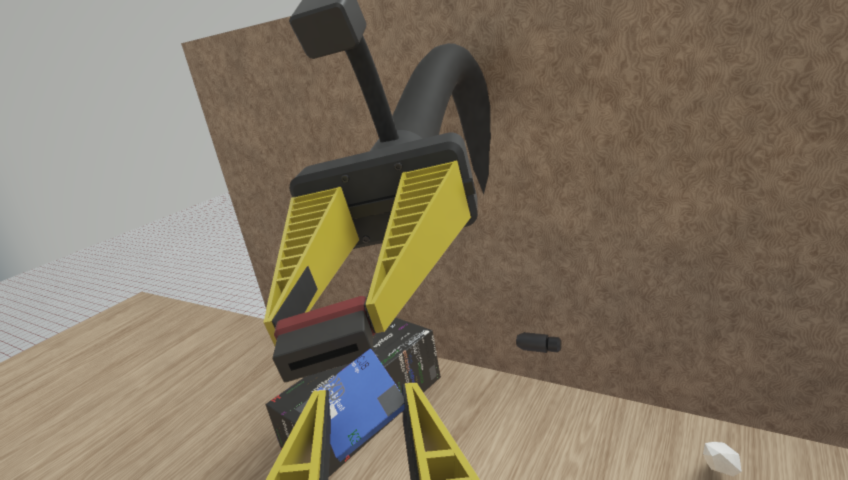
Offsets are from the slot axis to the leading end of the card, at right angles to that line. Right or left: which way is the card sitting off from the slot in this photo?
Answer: right
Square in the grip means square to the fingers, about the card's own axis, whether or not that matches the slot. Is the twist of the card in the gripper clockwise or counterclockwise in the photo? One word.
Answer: counterclockwise
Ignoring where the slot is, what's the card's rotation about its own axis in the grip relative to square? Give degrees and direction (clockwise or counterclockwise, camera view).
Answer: 30° counterclockwise
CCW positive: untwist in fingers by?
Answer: -30°
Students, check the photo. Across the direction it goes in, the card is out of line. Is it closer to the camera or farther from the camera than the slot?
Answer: Closer
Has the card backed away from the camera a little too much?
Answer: No
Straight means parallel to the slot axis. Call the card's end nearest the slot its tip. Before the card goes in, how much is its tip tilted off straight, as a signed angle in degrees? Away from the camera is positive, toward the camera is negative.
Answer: +7°
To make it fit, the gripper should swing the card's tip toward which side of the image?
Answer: Right
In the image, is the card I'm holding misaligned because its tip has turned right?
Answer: No
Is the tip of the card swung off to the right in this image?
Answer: No.
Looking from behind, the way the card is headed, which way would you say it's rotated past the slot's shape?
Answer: Counterclockwise.
